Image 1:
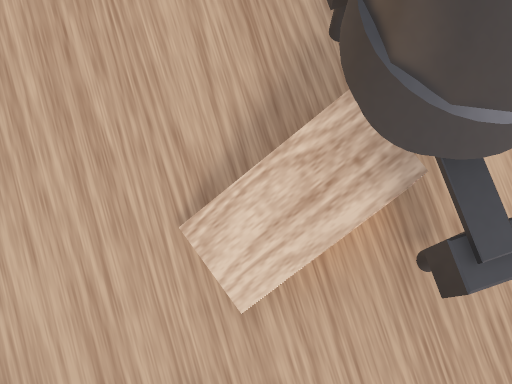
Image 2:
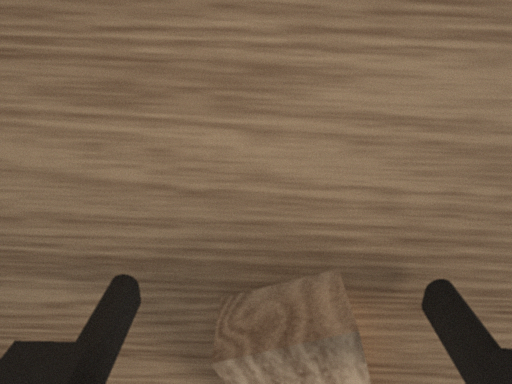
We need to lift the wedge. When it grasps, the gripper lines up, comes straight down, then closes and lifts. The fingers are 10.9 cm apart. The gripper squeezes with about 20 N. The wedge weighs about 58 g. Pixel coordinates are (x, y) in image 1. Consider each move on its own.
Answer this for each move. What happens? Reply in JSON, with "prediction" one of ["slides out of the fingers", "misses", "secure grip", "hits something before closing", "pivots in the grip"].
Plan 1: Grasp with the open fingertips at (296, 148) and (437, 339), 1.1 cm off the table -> {"prediction": "hits something before closing"}
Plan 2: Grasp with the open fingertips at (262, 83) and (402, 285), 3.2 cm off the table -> {"prediction": "misses"}
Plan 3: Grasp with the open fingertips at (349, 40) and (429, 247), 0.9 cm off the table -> {"prediction": "slides out of the fingers"}
